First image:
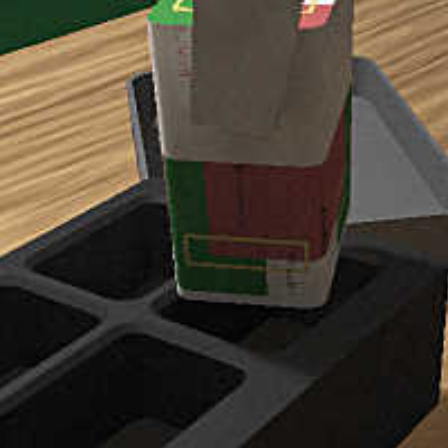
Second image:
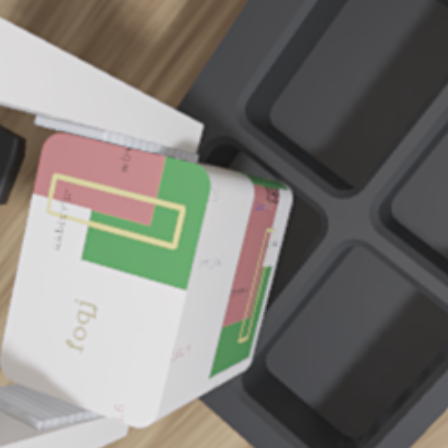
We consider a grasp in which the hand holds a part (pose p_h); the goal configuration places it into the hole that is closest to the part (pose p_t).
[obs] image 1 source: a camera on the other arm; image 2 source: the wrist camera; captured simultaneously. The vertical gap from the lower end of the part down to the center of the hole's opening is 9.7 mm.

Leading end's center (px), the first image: (268, 246)
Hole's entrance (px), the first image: (272, 284)
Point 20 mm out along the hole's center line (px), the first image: (269, 211)
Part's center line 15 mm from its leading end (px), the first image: (266, 192)
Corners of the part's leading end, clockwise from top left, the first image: (221, 193), (352, 201), (324, 309), (173, 298)
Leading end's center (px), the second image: (206, 264)
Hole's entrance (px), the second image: (216, 254)
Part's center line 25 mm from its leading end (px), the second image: (172, 269)
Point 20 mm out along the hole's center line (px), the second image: (190, 262)
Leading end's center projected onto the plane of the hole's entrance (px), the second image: (218, 260)
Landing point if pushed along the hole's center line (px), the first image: (269, 281)

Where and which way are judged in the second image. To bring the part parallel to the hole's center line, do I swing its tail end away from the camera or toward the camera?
Away

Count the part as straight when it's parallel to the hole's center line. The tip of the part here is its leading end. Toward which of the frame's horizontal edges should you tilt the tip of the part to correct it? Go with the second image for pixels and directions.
Toward the top edge

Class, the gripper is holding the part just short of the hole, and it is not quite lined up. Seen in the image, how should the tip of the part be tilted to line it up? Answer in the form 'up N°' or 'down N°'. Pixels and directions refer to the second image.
up 3.7°

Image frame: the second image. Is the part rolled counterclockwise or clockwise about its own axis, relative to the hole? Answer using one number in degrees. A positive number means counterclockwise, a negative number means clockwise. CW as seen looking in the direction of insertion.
24.3

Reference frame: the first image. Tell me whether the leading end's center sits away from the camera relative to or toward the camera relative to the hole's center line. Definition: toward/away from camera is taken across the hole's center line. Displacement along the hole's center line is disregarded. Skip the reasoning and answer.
Away

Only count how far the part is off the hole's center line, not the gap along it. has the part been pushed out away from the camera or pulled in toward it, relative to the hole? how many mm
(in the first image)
pushed out away from the camera, 1.7 mm
